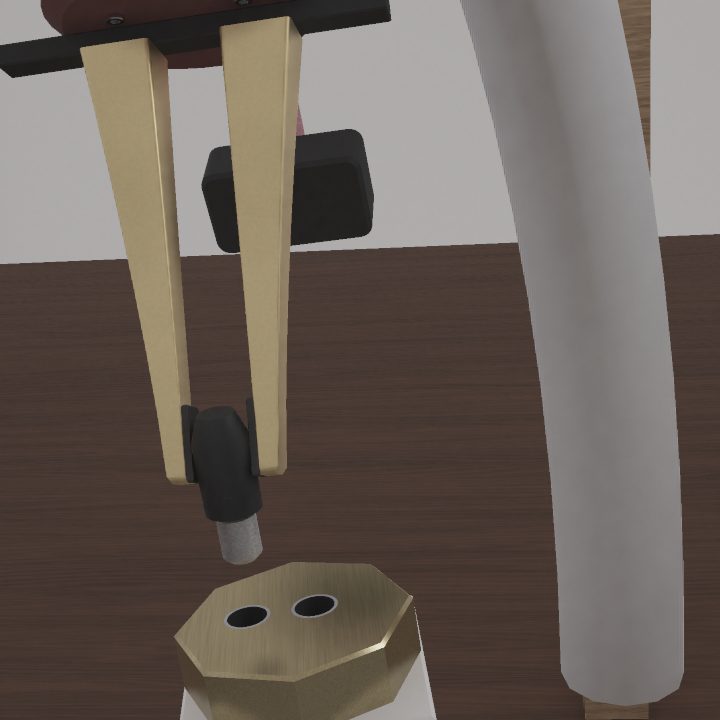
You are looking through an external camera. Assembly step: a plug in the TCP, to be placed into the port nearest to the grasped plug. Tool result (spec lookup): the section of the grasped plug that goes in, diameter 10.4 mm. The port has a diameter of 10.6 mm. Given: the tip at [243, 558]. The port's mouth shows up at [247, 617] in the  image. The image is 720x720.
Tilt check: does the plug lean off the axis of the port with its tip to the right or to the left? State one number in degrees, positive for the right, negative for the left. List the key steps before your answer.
Tip at [243, 558]
30 mm back along its center line: [222, 451]
If it were straight, that would be at [222, 451]
The difference has a component of 0.0 px to the left
At about 4.01 px/mm, that's 0.0 / 4.01 = 0.0 mm
Its back end leans asin(0.0 / 30) = 0° that way
=> 0
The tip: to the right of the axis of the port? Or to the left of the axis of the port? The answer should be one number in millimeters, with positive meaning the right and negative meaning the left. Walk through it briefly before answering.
Tip at [243, 558], port at [247, 617]
Gap along the axis ≈ 16.5 mm
Pushed straight in, it lands at [255, 614]
Its miss has a component of 8.2 px to the right
Scale that way ≈ 3.85 px/mm
Offset = 8.2 / 3.85 = 2.1 mm
=> 2.1
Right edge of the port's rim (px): [267, 612]
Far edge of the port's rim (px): [245, 607]
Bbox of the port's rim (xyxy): [227, 606, 267, 627]
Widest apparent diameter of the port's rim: 41 px
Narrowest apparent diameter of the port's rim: 19 px
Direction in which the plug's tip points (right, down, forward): [0.15, 0.94, 0.30]
